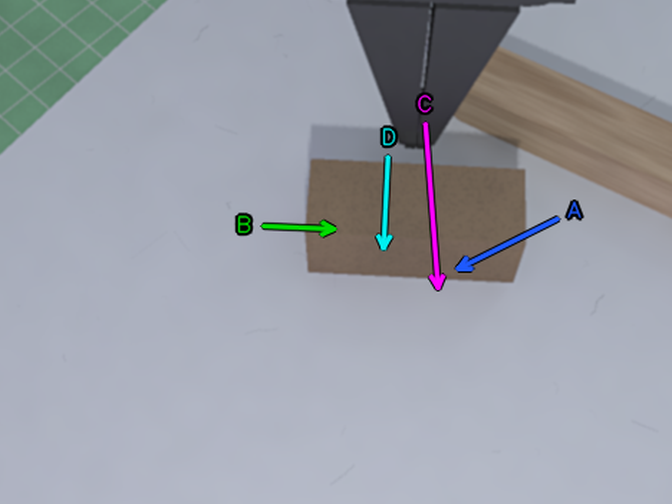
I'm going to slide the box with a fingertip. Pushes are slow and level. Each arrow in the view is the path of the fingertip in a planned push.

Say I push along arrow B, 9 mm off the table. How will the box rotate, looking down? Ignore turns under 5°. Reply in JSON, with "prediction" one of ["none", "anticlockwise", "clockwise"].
{"prediction": "none"}
